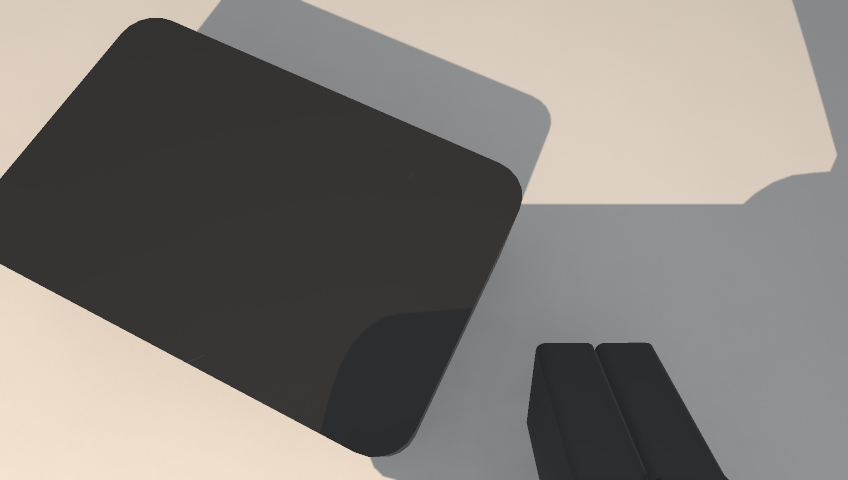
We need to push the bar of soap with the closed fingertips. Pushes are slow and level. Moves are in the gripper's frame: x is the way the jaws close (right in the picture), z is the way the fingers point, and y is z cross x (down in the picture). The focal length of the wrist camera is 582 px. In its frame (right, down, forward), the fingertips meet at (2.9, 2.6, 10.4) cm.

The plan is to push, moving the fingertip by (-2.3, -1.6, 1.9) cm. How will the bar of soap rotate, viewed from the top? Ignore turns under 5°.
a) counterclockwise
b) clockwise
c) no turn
a
